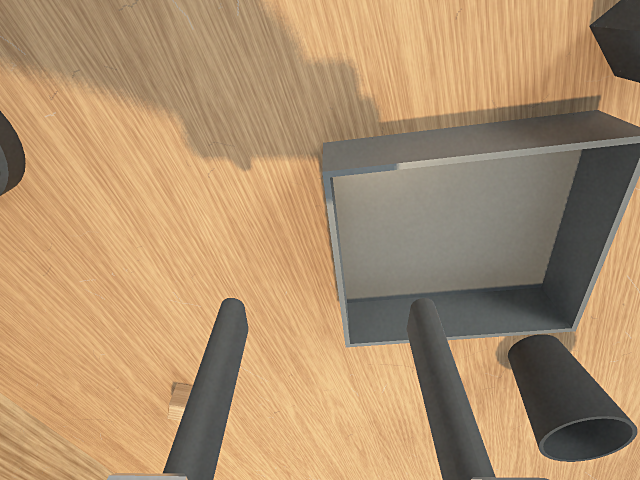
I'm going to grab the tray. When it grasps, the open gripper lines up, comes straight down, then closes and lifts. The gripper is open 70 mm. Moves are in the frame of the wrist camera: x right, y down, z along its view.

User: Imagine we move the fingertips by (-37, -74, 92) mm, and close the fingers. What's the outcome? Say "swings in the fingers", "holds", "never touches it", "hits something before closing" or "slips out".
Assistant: hits something before closing

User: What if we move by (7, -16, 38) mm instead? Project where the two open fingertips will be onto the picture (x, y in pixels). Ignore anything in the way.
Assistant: (274, 272) and (404, 272)

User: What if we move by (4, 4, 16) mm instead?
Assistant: (261, 319) and (407, 319)
